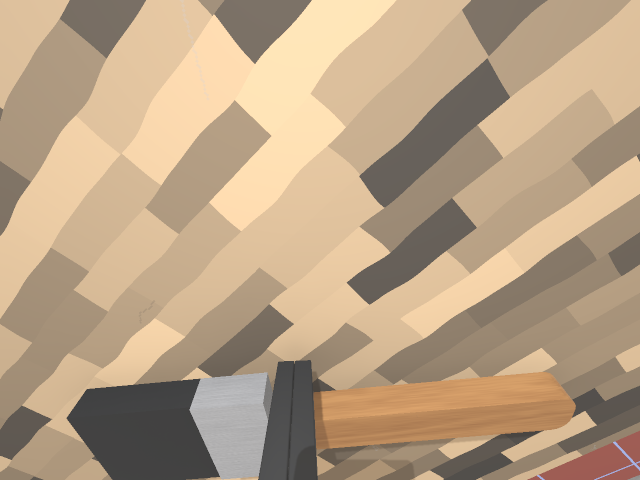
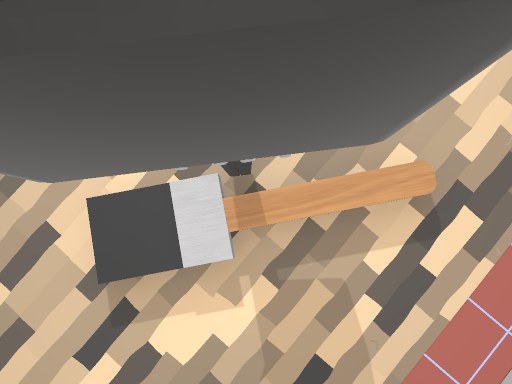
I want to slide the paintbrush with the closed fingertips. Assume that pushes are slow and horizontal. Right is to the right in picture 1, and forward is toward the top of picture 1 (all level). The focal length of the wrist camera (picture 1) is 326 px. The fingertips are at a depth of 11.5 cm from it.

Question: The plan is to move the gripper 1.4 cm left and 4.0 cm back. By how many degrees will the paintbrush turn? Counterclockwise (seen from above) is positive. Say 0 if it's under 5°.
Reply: 0
